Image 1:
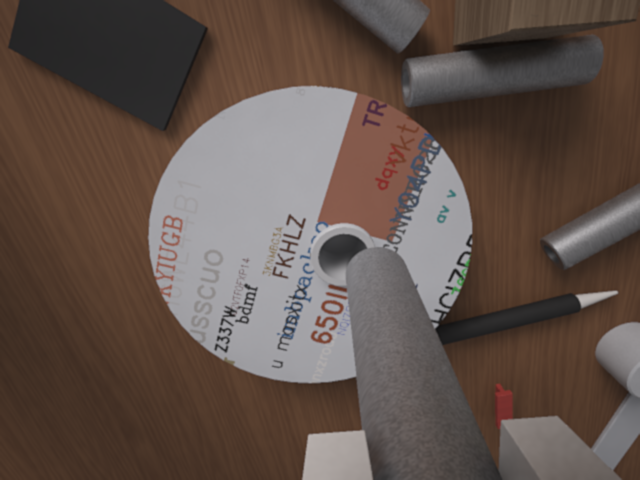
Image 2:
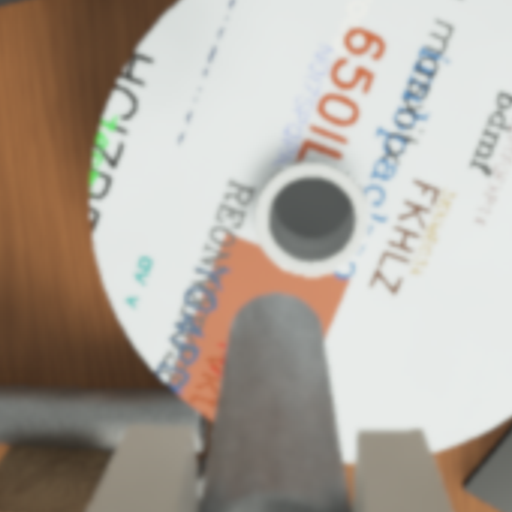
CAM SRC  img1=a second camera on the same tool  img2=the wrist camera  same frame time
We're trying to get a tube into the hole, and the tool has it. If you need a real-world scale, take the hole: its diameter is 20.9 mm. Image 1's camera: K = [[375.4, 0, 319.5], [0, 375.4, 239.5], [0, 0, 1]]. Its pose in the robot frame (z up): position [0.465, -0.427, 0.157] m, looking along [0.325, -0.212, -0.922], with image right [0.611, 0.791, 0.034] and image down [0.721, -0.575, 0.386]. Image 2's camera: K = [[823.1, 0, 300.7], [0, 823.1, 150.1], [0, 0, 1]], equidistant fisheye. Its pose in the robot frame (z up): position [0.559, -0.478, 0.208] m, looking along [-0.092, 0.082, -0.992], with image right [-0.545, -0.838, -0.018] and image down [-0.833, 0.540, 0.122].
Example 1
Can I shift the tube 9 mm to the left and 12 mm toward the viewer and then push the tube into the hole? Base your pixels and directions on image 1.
No. That move goes the wrong way. Swing the tube's tail end 2.5° to the right, pivoting on its tip. Shift the tube 9 mm to the left and 12 mm away from the viewer. Then slide it straight in.
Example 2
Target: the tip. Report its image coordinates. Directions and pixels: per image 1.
x=376, y=275
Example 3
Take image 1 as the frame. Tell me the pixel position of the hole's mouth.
x=343, y=257
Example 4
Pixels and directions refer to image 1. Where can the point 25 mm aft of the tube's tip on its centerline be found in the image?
x=390, y=326
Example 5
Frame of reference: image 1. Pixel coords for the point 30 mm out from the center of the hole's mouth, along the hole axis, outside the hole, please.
x=351, y=295
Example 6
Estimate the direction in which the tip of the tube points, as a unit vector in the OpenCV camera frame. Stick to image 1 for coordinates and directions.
[0.01, -0.39, 0.92]
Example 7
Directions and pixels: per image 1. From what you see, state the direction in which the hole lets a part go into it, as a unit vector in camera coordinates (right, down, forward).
[-0.03, -0.39, 0.92]
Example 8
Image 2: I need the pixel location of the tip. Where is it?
x=276, y=337
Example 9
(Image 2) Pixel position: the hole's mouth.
x=311, y=219
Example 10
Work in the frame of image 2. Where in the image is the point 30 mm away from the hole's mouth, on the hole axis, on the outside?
x=311, y=250
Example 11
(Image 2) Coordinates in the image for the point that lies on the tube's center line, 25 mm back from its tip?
x=275, y=391
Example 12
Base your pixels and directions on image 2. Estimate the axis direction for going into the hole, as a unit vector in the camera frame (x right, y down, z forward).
[0.02, -0.12, 0.99]
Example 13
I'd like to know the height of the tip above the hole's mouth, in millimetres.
43
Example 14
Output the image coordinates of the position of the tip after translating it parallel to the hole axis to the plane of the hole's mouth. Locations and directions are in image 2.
x=284, y=276
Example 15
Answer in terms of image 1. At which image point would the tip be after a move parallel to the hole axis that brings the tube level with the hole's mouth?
x=357, y=224
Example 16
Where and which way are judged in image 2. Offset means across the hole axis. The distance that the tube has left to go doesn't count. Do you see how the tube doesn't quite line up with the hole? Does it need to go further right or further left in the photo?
It needs to go further right.
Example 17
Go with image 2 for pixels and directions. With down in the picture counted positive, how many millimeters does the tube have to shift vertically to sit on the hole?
-14 mm
